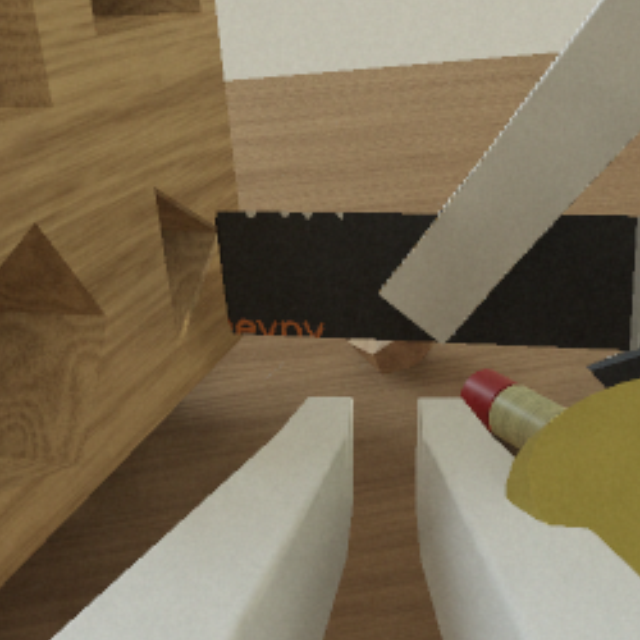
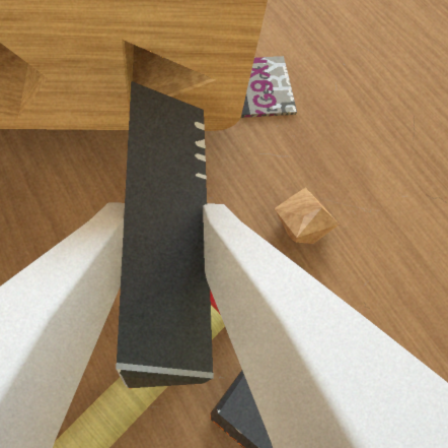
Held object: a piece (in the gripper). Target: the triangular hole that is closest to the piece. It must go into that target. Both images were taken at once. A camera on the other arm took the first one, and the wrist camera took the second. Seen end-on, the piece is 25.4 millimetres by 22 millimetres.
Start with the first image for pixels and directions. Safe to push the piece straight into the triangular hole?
Yes. It's lined up and straight, so guide it straight in.
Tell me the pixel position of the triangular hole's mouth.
[187, 256]
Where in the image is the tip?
[233, 262]
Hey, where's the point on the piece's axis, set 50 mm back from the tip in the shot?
[474, 268]
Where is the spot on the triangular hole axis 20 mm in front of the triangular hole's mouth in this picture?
[278, 259]
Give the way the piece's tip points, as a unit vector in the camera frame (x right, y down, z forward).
[-0.97, -0.06, 0.24]
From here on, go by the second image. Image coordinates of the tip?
[156, 106]
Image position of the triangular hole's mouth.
[155, 79]
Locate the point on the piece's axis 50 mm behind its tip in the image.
[154, 254]
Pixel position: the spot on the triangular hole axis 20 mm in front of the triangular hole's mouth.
[154, 130]
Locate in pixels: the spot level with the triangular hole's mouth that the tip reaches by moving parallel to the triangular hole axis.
[157, 82]
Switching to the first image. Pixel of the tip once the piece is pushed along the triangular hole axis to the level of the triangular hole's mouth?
[188, 261]
